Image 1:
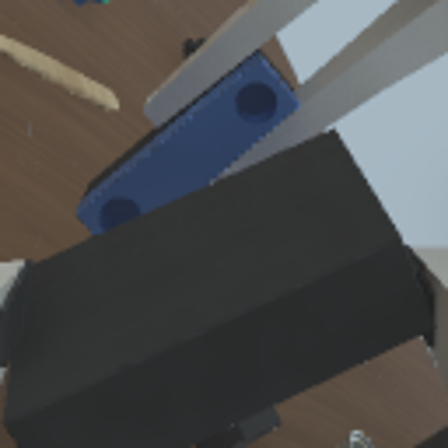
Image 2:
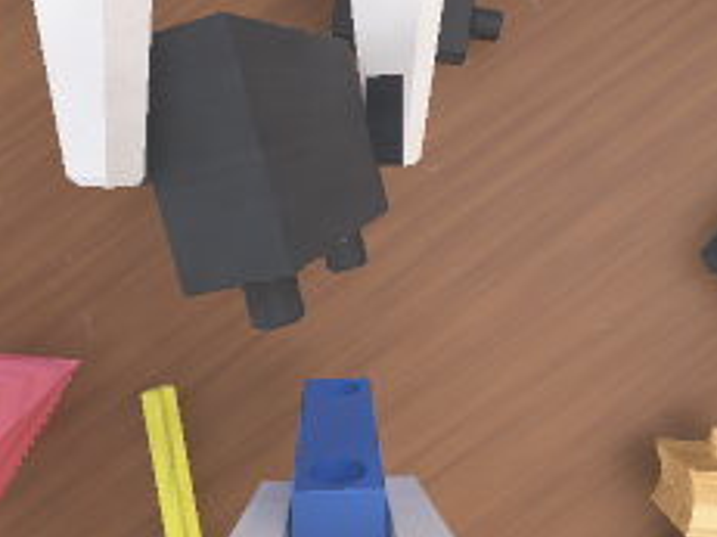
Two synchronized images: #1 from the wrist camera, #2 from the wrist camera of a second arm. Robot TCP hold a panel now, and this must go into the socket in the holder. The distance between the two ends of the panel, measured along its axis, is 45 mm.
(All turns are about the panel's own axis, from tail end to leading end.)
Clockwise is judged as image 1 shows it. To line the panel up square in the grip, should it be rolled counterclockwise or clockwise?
Clockwise
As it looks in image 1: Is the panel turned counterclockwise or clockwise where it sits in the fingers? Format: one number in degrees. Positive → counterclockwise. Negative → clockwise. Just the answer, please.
21
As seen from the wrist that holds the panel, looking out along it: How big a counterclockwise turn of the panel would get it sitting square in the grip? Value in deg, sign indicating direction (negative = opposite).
-21
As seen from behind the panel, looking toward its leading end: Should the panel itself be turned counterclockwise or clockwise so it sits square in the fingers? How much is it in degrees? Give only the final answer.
Clockwise, 21 degrees
